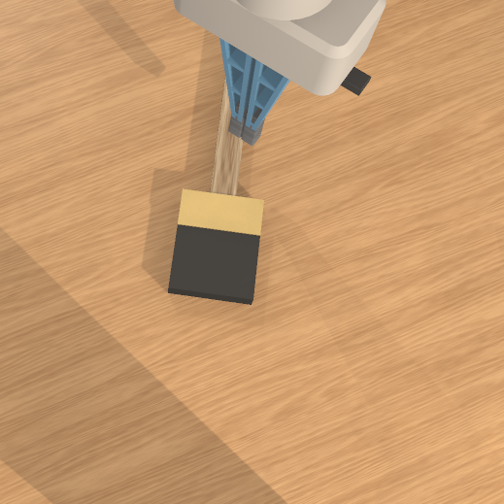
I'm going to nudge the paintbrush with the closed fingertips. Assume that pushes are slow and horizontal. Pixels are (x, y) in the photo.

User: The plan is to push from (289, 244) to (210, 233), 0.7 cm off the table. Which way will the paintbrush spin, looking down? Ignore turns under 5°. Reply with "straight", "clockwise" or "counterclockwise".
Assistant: clockwise
